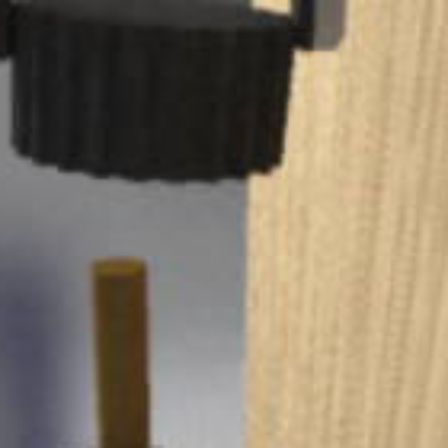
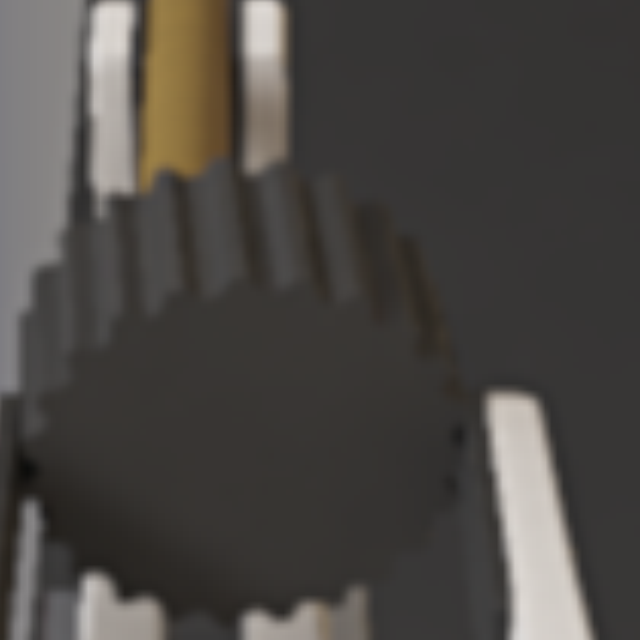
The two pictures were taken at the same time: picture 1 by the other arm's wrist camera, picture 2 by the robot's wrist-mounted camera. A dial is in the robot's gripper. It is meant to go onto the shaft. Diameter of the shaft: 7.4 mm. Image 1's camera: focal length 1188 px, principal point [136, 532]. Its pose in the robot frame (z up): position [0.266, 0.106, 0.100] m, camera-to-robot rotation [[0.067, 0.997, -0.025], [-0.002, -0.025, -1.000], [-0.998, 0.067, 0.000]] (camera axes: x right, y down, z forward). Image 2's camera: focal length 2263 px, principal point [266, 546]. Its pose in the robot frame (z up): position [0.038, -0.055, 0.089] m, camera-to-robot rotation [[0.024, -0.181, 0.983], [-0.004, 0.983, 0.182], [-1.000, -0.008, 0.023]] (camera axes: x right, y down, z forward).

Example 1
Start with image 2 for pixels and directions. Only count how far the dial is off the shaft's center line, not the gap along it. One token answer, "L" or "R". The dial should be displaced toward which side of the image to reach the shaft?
L
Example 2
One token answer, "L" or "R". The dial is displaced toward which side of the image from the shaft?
R
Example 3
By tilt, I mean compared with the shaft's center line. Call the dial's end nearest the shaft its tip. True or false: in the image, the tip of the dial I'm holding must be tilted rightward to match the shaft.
True
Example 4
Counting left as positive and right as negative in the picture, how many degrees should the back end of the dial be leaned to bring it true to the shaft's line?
5°
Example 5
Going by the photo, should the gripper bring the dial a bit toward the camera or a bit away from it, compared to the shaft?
A bit toward the camera, 1.1 mm.
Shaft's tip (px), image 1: [118, 266]
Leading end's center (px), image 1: [147, 151]
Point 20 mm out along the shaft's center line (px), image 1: [112, 104]
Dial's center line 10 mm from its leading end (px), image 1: [152, 65]
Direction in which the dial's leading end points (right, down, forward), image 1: [-0.05, 0.87, 0.49]
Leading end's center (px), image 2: [230, 337]
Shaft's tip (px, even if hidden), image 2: [182, 223]
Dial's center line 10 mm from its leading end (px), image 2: [241, 414]
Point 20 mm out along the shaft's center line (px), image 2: [178, 366]
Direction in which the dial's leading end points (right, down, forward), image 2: [-0.09, -0.66, 0.75]
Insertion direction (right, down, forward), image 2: [-0.01, -0.66, 0.75]
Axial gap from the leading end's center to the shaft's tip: 14.5 mm
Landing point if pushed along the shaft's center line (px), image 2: [231, 235]
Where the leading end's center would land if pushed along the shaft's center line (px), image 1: [149, 268]
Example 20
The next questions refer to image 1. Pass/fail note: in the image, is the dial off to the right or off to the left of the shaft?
Off to the right
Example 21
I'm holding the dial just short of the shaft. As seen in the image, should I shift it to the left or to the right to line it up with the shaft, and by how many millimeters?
To the left, 4.0 mm
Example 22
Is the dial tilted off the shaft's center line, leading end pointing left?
Yes
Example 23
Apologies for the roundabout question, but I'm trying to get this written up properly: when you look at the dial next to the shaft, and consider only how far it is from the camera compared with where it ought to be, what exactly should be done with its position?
Move it farther from the camera
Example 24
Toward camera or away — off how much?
1.2 mm toward the camera.
